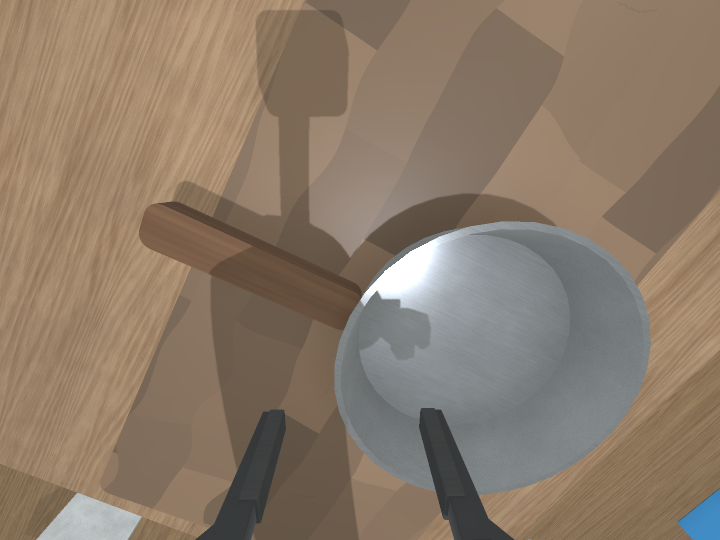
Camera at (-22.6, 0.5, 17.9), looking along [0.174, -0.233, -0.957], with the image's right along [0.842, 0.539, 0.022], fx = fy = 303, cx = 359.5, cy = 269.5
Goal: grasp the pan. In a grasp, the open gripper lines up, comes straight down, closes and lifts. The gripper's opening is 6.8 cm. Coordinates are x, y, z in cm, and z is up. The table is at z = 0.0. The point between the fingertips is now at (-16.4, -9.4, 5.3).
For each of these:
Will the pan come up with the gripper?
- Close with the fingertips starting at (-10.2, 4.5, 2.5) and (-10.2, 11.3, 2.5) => No
